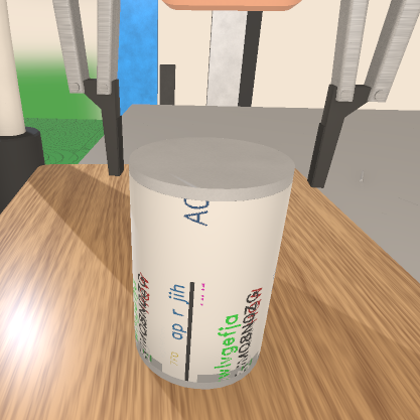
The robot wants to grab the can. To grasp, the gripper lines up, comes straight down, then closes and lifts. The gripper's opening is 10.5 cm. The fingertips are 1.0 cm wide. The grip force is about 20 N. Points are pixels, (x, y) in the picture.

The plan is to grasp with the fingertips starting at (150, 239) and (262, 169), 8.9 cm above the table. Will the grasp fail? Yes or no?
No
